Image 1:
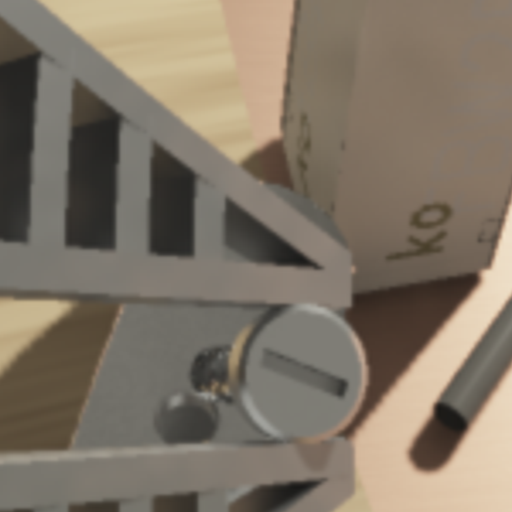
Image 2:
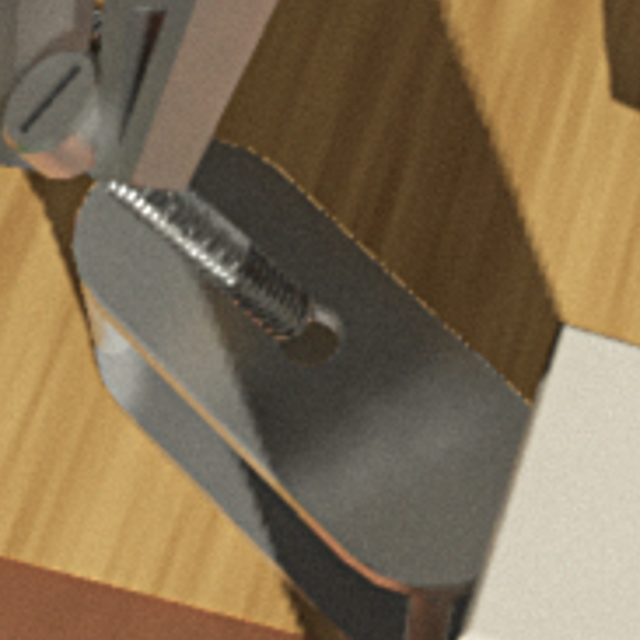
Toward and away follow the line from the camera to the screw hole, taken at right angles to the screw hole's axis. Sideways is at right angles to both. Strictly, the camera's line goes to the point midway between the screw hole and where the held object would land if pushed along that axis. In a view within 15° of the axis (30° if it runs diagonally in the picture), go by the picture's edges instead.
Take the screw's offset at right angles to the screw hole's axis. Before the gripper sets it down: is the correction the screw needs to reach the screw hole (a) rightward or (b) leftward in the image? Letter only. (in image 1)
b
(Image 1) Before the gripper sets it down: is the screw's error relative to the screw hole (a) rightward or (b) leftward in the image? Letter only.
a
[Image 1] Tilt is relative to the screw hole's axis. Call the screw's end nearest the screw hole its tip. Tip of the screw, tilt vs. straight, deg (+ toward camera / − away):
-30°
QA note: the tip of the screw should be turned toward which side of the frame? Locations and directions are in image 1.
Right
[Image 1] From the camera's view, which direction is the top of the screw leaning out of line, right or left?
Right
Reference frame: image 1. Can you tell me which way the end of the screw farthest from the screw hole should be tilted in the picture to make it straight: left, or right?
Left
